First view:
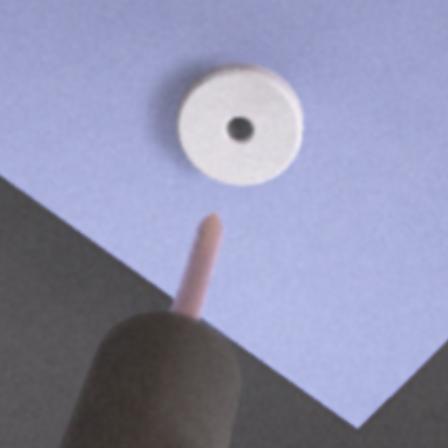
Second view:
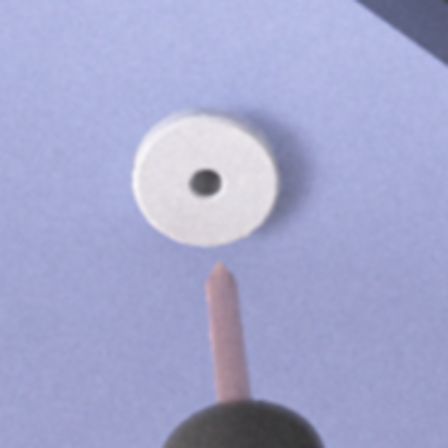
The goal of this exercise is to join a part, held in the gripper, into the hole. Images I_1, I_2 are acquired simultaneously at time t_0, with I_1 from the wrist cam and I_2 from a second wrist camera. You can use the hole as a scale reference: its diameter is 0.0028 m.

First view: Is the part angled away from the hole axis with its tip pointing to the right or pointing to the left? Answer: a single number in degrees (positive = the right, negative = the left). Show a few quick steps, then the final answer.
Tip at (215, 213)
30 mm back along its center line: (166, 378)
If it were straight, that would be at (182, 386)
The difference has a component of 17.6 px to the left
At about 13.1 px/mm, that's 17.6 / 13.1 = 1.3 mm
Its tail end leans asin(1.3 / 30) = 2° that way, so its tip points to the right
So: 2

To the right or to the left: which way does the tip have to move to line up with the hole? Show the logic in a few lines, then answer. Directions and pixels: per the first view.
Tip at (215, 213), hole at (238, 130)
Gap along the axis ≈ 17.5 mm
Pushed straight in, it lands at (229, 137)
Its miss has a component of 7.7 px to the left
Scale that way ≈ 9.76 px/mm
Offset = 7.7 / 9.76 = 0.8 mm
So: right

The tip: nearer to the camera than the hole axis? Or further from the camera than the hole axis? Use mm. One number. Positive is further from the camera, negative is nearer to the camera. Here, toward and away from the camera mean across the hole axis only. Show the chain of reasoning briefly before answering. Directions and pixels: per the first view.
The first view: tip at (215, 213), hole at (238, 130)
The second view: tip at (219, 263), hole at (207, 184)
Let g be the gap along the axis, d the offset away from the first view's camera, and s the offset to the right in the first view
s ≈ -0.8 mm
In the first view it looks 8.0 mm out along the axis: 0.4 g + 0.91 d + 0.01 s = 8.0
In the second view it looks 6.5 mm out along the axis: 0.42 g - 0.9 d - 0.1 s = 6.5
Solving: g = 17.6 mm, d = 1.1 mm
So: 1.1

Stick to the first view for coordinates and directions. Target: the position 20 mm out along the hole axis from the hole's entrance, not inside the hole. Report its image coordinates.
(223, 216)

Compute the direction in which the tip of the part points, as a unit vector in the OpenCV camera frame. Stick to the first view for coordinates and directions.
[0.04, -0.43, 0.90]

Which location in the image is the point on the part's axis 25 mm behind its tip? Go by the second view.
(238, 431)

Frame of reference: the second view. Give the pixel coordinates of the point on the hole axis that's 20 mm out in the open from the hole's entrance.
(208, 288)

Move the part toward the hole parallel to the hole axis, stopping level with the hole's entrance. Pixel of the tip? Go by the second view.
(217, 175)

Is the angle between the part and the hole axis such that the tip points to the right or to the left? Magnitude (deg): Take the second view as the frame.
left, 2°
